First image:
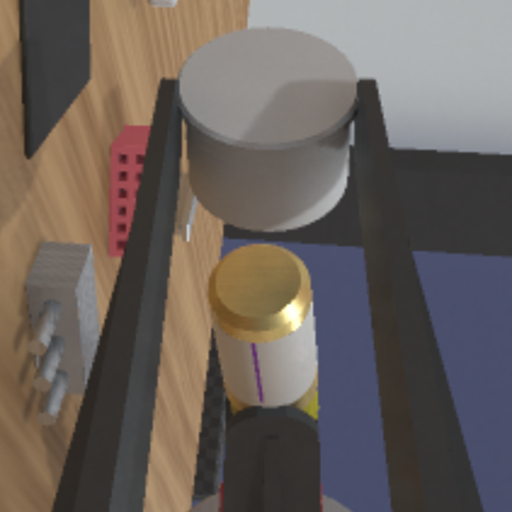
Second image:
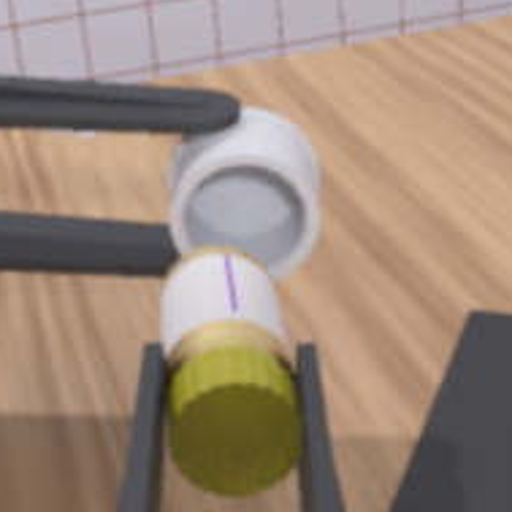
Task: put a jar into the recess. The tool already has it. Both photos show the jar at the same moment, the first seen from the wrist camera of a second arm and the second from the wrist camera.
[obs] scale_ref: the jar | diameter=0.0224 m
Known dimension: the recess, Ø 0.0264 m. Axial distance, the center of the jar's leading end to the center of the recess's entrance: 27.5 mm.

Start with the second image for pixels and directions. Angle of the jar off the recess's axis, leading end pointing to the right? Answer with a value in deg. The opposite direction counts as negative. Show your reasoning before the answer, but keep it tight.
Leading end at (217, 293)
50 mm back along its center line: (235, 429)
If it were straight, that would be at (214, 449)
The difference has a component of 20.5 px to the right
At about 6.29 px/mm, that's 20.5 / 6.29 = 3.3 mm
Its rear end leans asin(3.3 / 50) = 4° that way, so its leading end points to the left
Final answer: -4
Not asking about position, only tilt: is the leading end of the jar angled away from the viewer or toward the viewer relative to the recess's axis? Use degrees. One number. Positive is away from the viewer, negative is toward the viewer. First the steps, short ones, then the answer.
If it were straight, the jar would be seen about 30° from end-on
It's seen about 26° from end-on
Its rear end leans 30 - 26 = 4° toward the viewer, so its leading end points away from the viewer
Final answer: 4
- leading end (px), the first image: (258, 280)
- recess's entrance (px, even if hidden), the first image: (267, 170)
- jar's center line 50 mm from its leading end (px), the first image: (274, 401)
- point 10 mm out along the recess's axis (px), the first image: (267, 204)
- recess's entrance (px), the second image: (244, 222)
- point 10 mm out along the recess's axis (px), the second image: (245, 243)
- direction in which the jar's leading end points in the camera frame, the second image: [-0.04, -0.37, 0.93]
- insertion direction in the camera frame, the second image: [0.02, -0.44, 0.90]
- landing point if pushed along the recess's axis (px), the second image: (218, 230)
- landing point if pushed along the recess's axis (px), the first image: (257, 191)
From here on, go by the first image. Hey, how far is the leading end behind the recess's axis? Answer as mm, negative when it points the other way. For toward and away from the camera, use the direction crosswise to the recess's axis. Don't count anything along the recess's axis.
-5.8
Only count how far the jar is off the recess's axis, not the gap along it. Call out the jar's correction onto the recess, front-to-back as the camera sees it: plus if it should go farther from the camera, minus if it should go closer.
+5.8 mm
